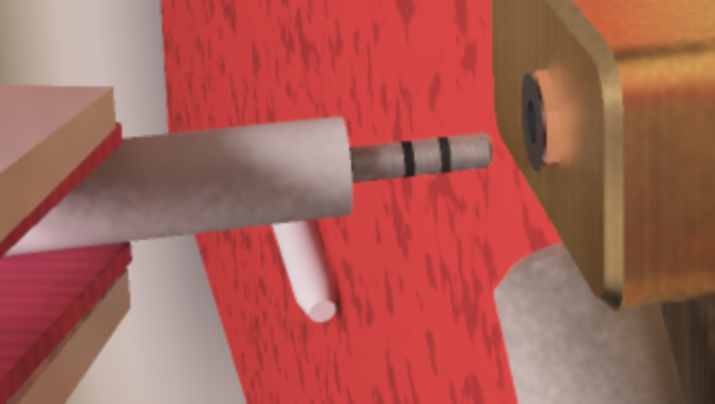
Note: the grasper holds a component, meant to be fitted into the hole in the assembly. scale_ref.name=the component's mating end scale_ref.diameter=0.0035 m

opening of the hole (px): [532, 121]
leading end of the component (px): [491, 149]
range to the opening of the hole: 19.4 cm
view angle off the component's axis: 79.7°
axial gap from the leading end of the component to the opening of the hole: 3 mm
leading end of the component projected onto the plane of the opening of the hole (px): [523, 146]

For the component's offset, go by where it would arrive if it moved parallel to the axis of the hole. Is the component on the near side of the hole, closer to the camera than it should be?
No

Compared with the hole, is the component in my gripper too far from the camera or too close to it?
It's too far from the camera.
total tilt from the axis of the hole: 0.0°
